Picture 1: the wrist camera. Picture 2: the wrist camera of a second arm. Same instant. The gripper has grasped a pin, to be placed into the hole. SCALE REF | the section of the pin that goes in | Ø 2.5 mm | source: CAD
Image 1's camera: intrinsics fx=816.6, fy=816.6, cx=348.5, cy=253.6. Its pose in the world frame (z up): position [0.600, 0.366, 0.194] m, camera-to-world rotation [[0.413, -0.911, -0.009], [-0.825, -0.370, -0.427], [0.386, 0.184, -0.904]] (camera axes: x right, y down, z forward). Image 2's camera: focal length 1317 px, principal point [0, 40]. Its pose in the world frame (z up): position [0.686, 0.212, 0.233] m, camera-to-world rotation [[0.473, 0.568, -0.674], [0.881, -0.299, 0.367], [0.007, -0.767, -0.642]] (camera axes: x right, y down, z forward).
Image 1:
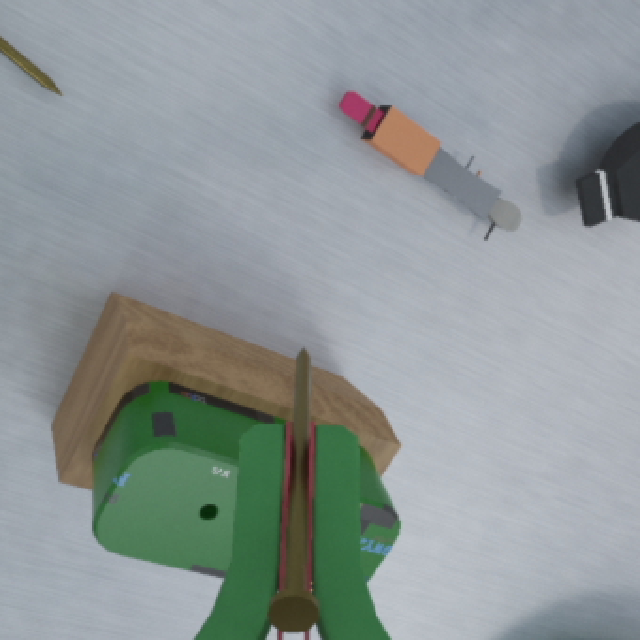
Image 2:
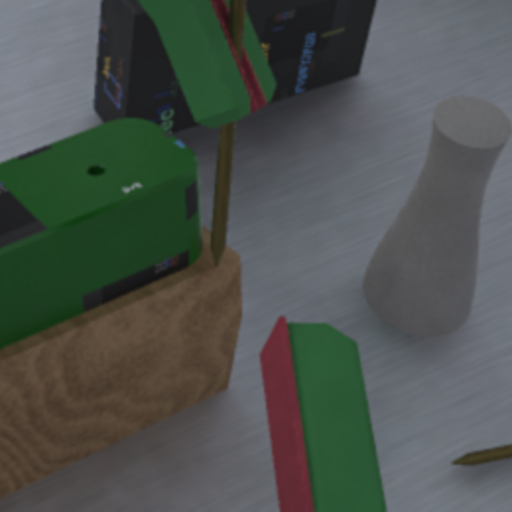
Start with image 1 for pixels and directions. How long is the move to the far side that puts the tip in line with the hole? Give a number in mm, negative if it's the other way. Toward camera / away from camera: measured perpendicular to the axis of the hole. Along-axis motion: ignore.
27.4
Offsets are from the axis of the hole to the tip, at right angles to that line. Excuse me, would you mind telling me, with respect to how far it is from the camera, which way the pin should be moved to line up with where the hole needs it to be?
Farther from the camera
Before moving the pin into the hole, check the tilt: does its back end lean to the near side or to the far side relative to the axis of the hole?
near side
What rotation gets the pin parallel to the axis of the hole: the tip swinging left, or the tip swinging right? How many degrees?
left, 13.6°
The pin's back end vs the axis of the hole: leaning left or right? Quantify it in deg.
left, 13.6°
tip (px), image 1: [303, 348]
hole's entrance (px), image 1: [208, 512]
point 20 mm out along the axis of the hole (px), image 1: [224, 599]
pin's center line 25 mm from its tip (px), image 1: [300, 440]
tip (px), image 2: [216, 266]
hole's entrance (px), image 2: [96, 170]
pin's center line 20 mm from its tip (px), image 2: [225, 149]
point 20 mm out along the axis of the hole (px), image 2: [87, 74]
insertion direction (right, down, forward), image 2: [0.11, 0.88, 0.46]
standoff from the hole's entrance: 0.2 mm
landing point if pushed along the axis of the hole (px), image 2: [216, 267]
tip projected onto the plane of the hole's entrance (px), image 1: [303, 347]
